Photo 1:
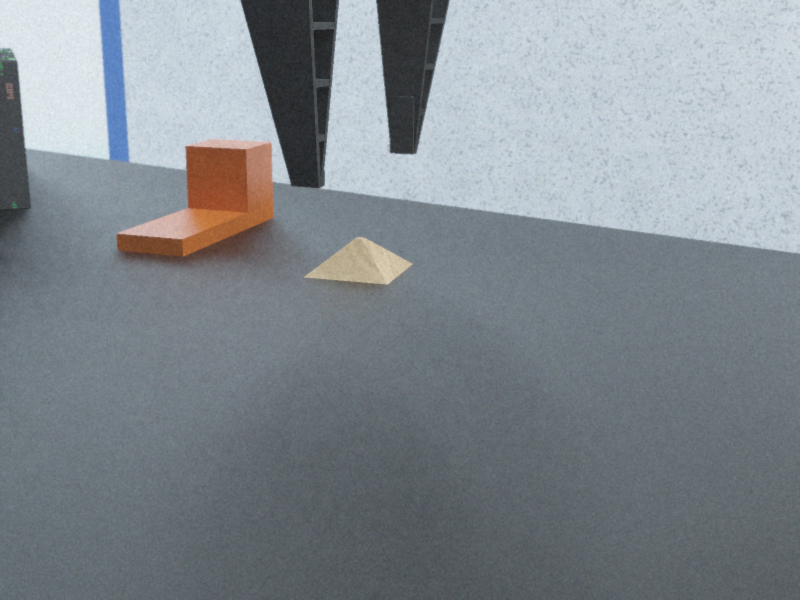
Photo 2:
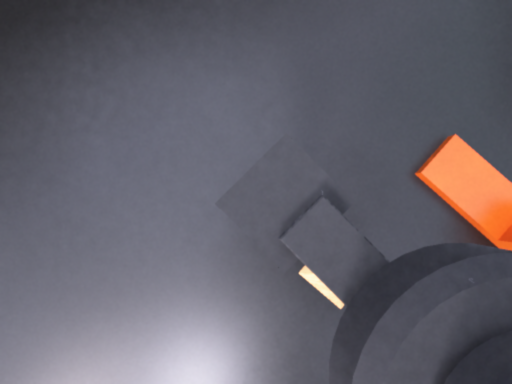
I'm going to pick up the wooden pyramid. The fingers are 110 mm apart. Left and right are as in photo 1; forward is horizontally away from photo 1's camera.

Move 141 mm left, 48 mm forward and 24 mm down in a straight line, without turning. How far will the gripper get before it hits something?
All the way
